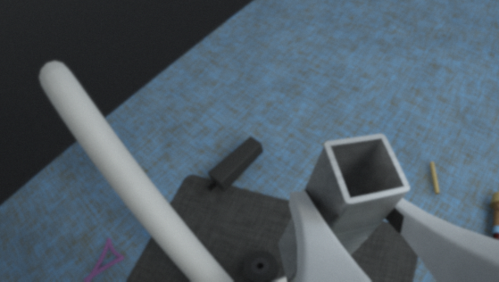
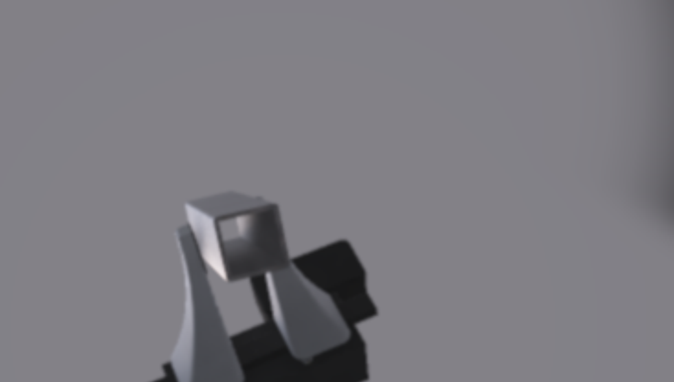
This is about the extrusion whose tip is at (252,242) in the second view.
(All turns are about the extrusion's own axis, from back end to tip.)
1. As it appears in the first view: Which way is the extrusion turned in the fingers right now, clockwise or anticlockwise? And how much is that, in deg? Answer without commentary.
anticlockwise, 9°

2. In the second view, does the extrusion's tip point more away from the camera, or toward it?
toward
